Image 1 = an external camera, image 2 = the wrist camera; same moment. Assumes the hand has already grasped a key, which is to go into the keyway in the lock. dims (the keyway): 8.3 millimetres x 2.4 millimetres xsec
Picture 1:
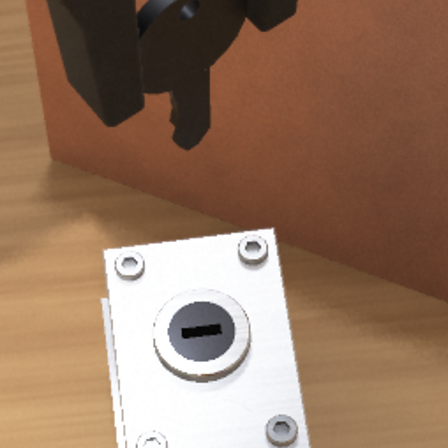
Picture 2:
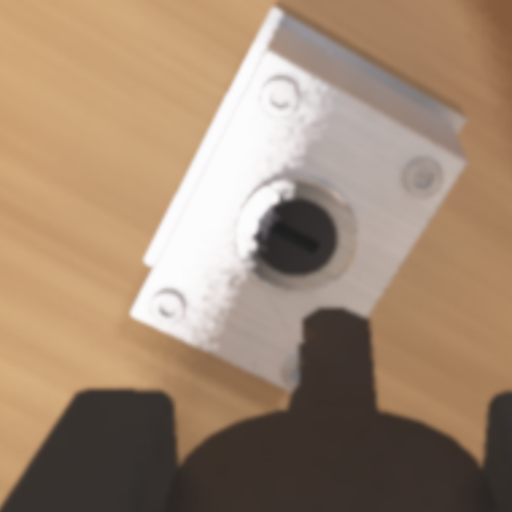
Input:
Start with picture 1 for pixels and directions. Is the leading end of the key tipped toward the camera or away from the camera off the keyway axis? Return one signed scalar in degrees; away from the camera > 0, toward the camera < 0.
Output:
-1
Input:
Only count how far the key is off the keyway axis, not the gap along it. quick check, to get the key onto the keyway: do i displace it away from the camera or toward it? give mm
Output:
toward the camera, 12.9 mm
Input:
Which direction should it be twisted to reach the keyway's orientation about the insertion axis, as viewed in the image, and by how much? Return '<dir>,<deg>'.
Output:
clockwise,29
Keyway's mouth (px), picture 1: (201, 331)
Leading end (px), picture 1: (189, 143)
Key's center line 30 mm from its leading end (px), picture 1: (185, 41)
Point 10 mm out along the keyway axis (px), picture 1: (200, 309)
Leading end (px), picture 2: (331, 316)
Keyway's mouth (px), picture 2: (296, 237)
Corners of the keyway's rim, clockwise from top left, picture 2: (277, 220), (321, 243), (314, 255), (270, 232)
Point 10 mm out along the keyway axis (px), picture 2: (292, 260)
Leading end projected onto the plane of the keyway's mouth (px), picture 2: (337, 174)
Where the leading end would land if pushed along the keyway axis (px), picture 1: (197, 276)
